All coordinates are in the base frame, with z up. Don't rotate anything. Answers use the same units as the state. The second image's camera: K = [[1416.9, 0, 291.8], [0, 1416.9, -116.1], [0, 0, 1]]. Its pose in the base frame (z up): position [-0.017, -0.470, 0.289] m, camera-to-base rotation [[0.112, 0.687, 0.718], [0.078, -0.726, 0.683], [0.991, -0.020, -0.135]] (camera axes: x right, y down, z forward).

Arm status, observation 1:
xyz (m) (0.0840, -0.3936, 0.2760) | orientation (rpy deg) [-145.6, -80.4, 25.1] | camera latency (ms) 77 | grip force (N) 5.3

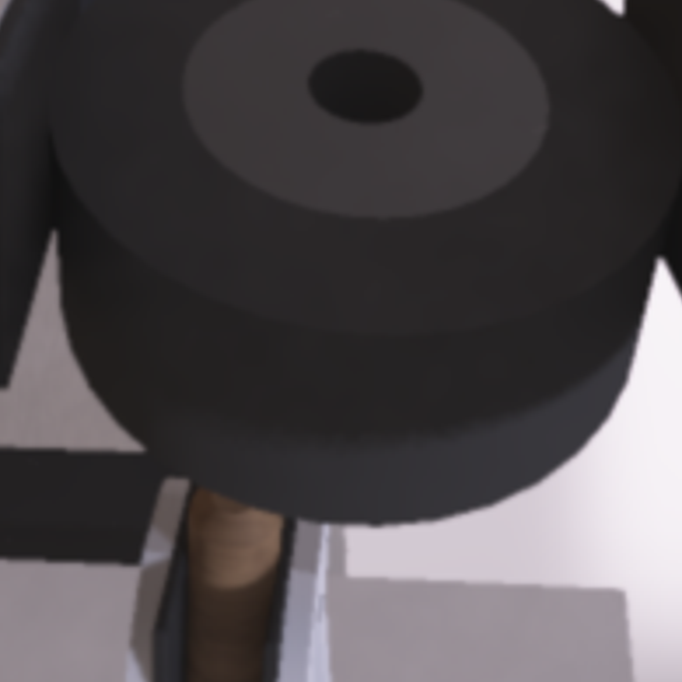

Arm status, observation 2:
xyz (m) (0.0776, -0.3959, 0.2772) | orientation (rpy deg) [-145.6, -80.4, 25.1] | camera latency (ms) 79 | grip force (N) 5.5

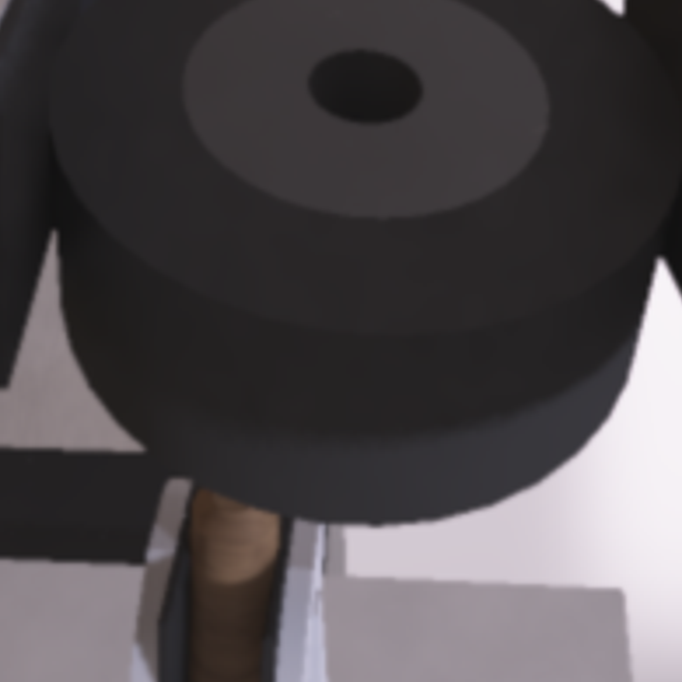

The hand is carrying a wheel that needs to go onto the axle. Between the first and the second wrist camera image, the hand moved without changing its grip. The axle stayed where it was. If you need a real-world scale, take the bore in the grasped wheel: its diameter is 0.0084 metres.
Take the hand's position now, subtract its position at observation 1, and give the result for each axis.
(-0.0064, -0.0023, 0.0012)
